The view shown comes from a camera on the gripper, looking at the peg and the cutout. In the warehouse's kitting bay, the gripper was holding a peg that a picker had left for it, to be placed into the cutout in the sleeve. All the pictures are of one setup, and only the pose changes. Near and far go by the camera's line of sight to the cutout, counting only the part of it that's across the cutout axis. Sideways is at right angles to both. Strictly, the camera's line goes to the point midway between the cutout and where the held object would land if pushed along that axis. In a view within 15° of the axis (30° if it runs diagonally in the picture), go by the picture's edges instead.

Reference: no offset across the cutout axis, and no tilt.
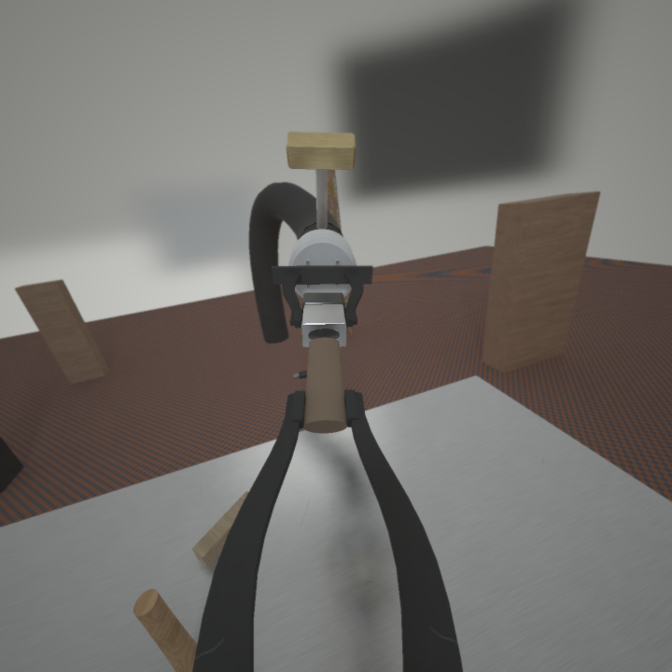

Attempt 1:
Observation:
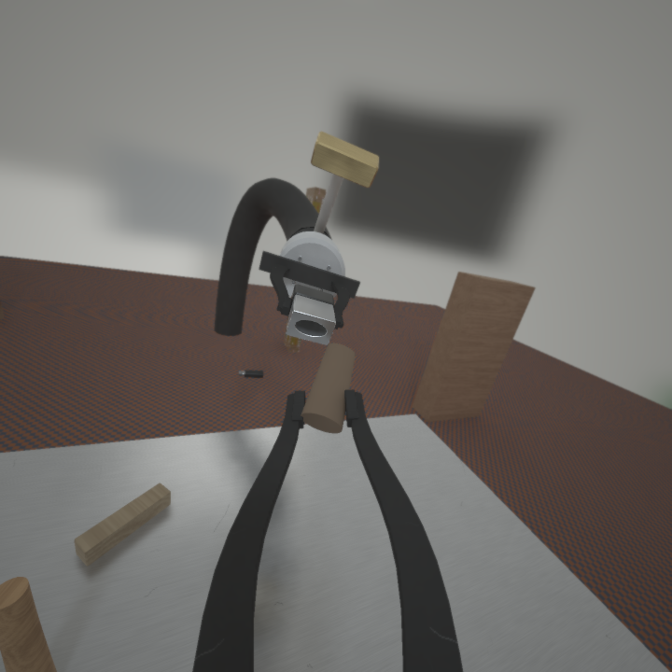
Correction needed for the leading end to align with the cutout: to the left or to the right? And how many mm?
21 mm left
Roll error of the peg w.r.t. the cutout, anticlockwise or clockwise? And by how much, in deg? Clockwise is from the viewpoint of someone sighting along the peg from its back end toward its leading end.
0.1° clockwise
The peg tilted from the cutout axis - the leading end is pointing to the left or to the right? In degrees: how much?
12.4° right
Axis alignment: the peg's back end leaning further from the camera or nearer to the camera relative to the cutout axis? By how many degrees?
4.0° nearer
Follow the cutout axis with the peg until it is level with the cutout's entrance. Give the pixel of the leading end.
(340, 343)
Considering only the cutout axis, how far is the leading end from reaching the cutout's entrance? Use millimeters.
10 mm

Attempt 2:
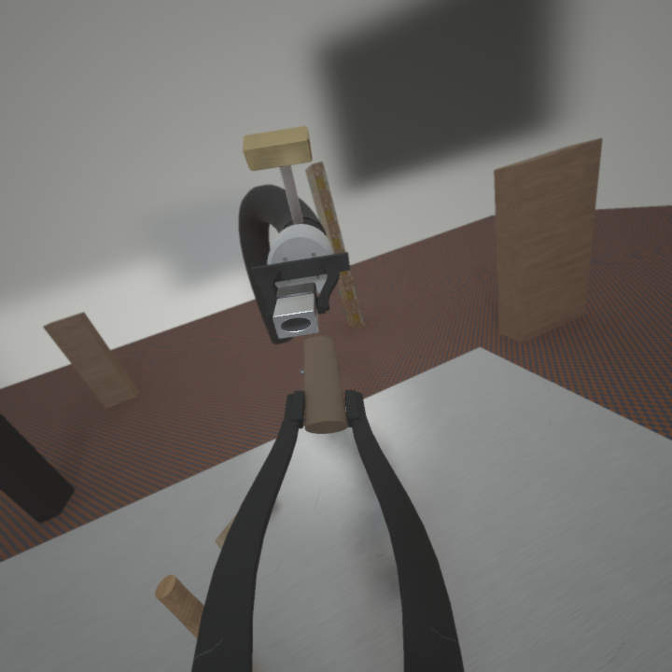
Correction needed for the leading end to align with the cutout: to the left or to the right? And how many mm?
18 mm left
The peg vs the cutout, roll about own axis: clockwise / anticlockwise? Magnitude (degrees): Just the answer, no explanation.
8.6° clockwise
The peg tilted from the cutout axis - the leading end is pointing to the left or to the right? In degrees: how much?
2.2° left
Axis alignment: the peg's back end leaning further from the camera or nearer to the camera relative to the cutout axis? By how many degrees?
0.7° further
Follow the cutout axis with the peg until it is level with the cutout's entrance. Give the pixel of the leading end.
(318, 324)
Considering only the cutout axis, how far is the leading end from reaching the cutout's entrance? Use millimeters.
25 mm

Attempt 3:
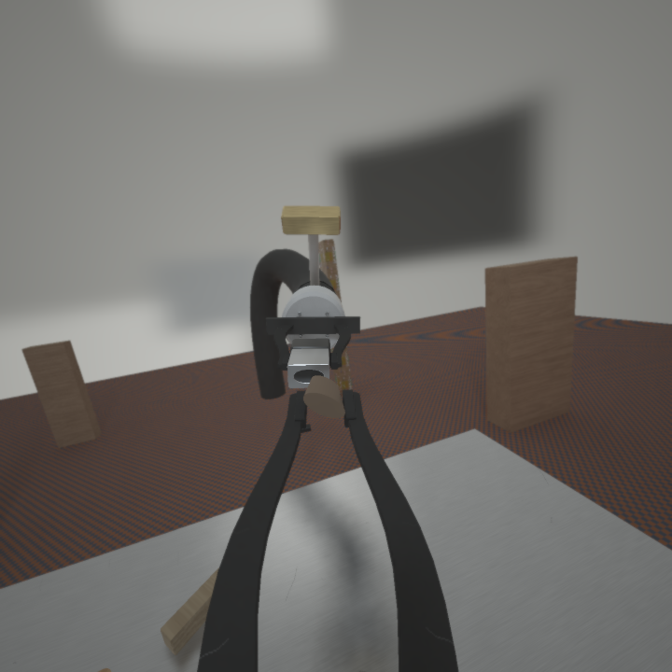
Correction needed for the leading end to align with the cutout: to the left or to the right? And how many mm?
13 mm left
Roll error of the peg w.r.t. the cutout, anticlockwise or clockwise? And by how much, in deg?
24.7° clockwise
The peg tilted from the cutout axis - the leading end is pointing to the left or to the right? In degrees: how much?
1.6° right
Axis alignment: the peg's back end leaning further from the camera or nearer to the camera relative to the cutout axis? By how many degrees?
21.3° nearer
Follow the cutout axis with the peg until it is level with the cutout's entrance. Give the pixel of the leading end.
(324, 376)
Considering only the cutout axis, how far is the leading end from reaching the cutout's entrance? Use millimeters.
12 mm

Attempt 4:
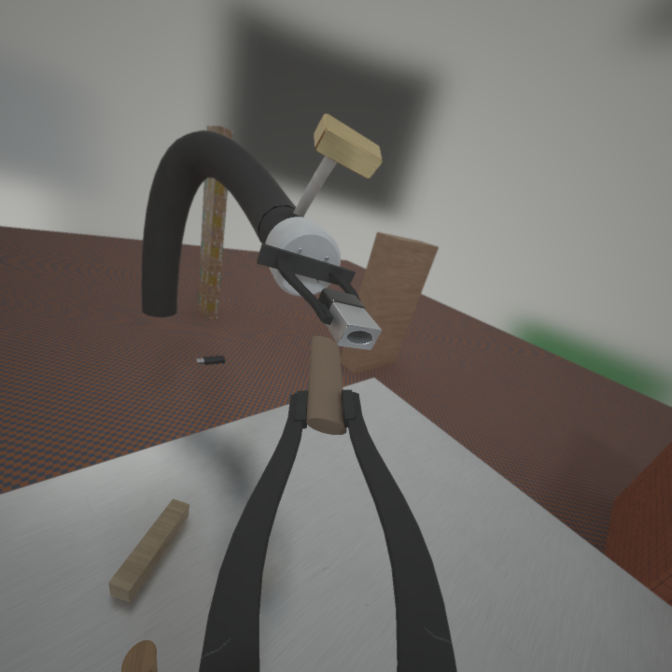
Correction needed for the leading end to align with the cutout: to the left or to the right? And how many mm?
25 mm right
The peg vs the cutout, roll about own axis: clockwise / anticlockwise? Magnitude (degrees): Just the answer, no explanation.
2.1° clockwise
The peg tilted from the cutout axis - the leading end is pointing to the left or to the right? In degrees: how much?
13.5° right
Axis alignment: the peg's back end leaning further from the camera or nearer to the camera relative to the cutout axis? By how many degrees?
14.7° nearer
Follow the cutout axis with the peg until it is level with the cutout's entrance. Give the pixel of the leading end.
(323, 340)
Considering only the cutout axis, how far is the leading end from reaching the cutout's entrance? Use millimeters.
4 mm

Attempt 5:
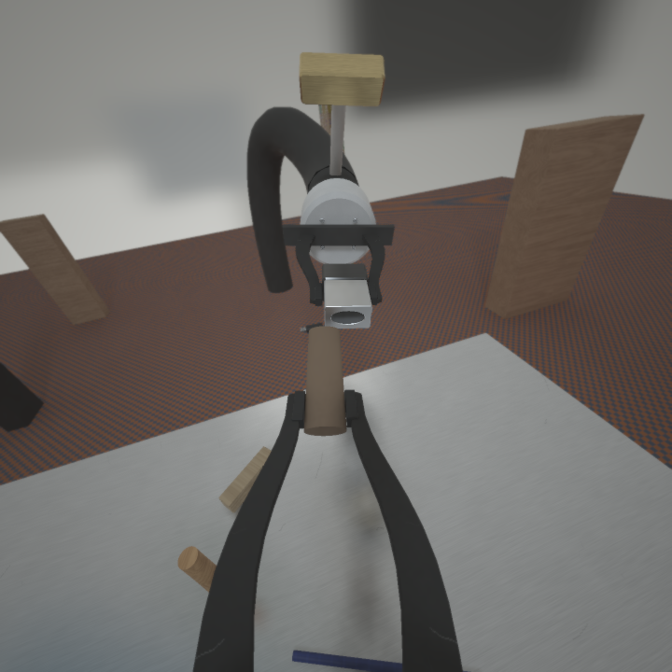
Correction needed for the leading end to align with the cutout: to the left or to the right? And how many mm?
17 mm right
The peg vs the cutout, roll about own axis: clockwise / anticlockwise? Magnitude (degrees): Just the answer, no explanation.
0.0°
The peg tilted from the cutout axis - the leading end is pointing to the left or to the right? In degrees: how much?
0.2° right
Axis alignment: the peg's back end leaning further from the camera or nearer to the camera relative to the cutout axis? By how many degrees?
1.2° nearer
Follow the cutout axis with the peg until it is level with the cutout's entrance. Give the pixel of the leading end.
(324, 325)
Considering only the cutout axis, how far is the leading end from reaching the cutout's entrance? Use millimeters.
7 mm

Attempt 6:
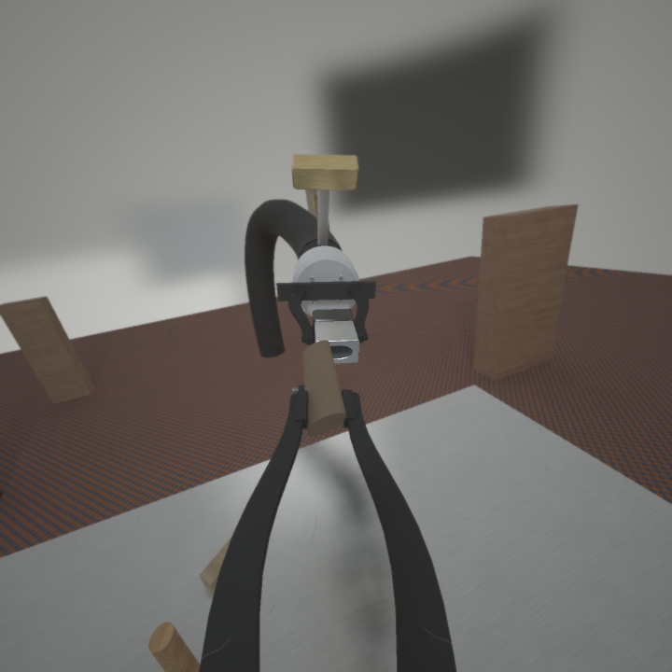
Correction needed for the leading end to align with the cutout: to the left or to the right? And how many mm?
16 mm right
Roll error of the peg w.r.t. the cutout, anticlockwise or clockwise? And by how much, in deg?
28.5° anticlockwise
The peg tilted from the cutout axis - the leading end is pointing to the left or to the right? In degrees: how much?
2.8° left
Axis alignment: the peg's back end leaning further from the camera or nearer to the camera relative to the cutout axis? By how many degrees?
2.2° nearer
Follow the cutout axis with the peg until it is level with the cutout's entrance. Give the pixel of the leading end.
(315, 344)
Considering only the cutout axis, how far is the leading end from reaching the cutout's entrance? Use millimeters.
6 mm

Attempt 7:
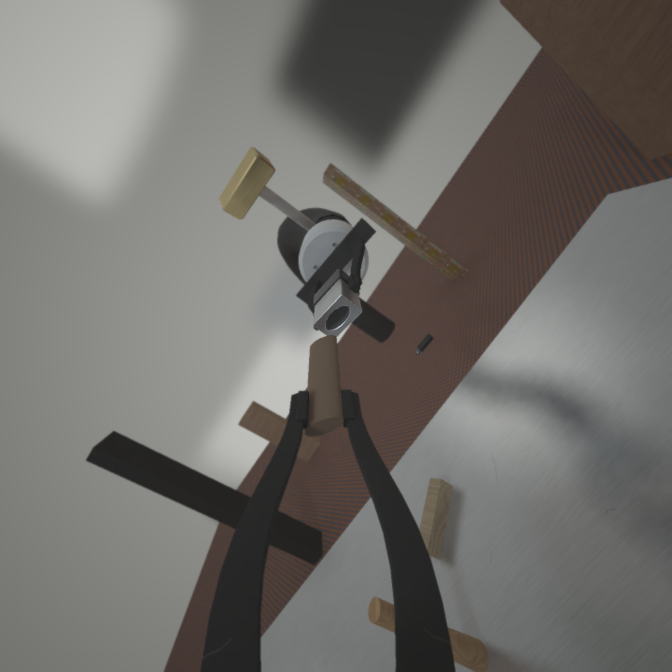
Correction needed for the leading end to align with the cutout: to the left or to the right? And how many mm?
11 mm right
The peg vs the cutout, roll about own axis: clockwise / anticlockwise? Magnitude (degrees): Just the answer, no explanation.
20.4° clockwise
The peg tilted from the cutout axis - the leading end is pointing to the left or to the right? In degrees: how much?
1.0° left
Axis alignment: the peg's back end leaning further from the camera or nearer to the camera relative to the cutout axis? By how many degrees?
0.9° further
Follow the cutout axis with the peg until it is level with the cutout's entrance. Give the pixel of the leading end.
(323, 335)
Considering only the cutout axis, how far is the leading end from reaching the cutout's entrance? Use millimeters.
11 mm
